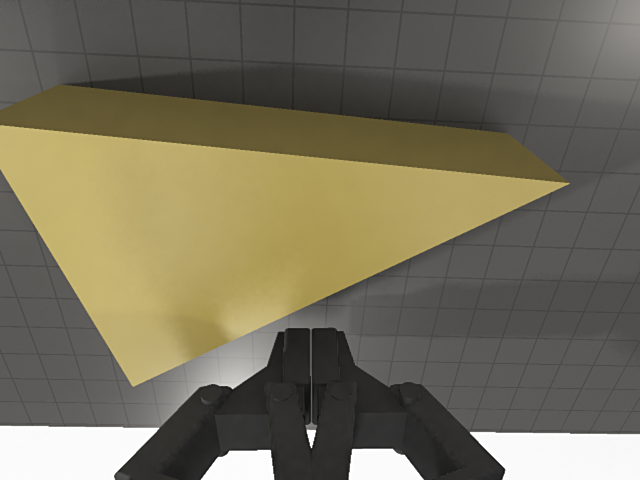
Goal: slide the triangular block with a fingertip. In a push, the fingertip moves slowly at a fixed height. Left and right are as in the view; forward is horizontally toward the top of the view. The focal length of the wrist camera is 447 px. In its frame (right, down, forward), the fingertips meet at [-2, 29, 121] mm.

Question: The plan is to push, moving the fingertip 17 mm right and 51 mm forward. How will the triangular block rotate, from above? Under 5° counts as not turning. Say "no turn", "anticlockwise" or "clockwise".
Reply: anticlockwise

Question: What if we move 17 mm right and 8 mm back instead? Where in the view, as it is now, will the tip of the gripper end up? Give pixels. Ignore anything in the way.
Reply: [370, 368]

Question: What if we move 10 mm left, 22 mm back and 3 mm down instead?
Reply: [279, 394]

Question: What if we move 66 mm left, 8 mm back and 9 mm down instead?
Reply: [85, 352]
